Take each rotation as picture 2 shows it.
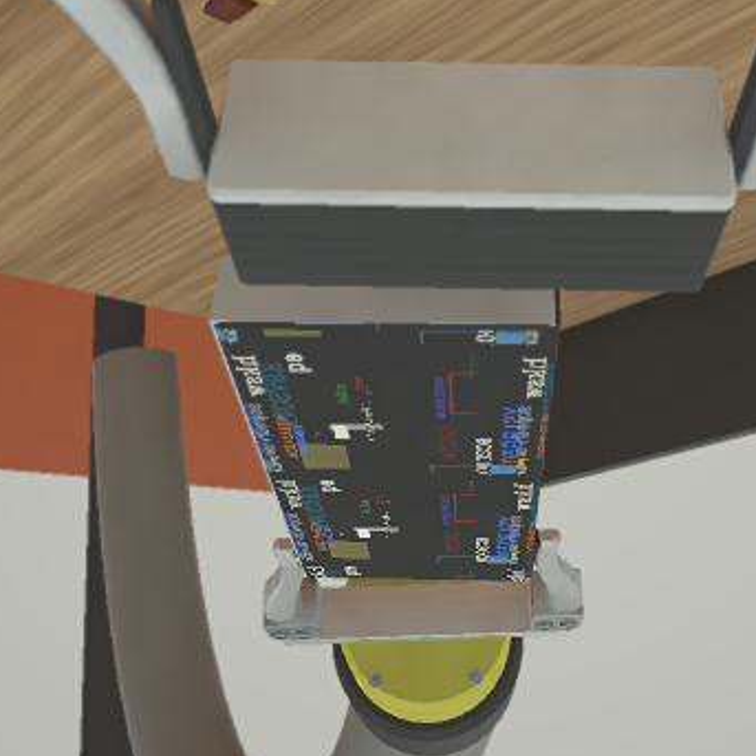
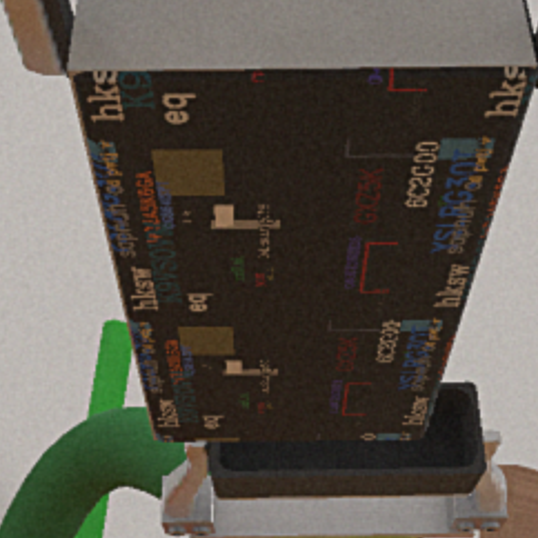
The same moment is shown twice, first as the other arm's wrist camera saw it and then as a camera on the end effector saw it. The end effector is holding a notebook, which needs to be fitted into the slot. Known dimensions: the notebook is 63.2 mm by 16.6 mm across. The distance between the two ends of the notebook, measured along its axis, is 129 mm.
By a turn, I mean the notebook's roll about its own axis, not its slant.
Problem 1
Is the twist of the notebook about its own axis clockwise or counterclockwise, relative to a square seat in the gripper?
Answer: counterclockwise
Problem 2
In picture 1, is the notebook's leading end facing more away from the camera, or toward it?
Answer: toward
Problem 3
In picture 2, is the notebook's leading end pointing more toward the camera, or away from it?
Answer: away
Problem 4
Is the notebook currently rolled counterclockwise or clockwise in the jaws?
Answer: counterclockwise
